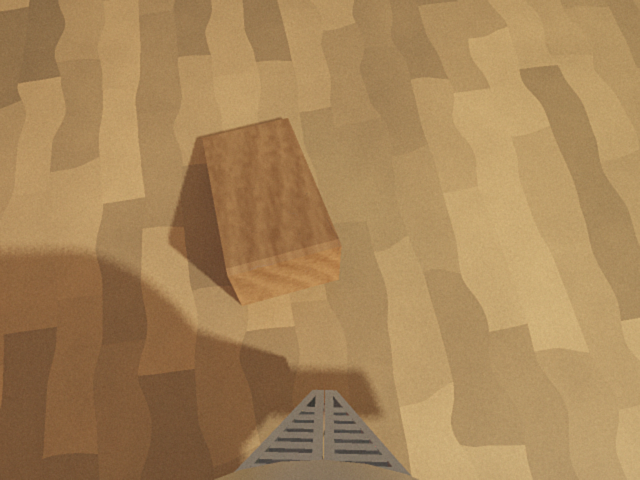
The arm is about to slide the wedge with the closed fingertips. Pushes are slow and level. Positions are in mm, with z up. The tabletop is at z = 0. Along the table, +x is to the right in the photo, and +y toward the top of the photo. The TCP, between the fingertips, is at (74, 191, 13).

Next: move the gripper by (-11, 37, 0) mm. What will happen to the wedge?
It slides along with almost no turn.

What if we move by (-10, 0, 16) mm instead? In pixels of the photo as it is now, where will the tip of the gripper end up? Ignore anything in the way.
(278, 391)

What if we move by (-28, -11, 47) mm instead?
(128, 443)
